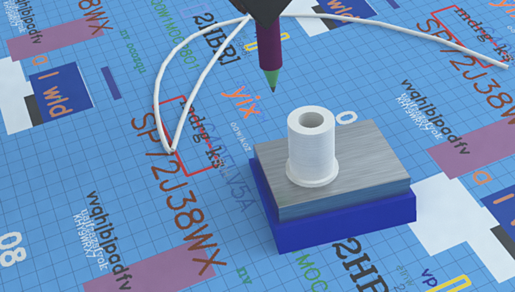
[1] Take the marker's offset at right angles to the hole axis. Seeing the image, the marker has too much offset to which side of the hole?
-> The left
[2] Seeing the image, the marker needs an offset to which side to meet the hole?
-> The right
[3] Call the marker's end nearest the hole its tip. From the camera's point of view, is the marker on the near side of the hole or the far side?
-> The far side.
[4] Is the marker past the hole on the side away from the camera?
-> Yes
